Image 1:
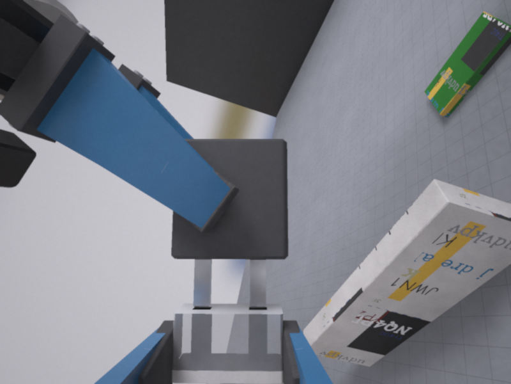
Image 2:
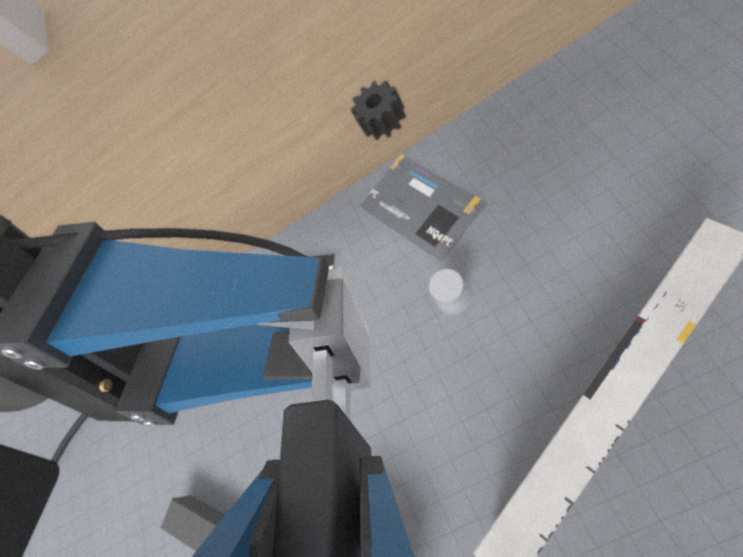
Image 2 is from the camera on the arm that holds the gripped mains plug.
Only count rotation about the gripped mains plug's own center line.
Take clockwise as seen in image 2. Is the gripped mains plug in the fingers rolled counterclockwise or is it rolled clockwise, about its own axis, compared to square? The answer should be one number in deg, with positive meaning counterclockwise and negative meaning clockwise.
13
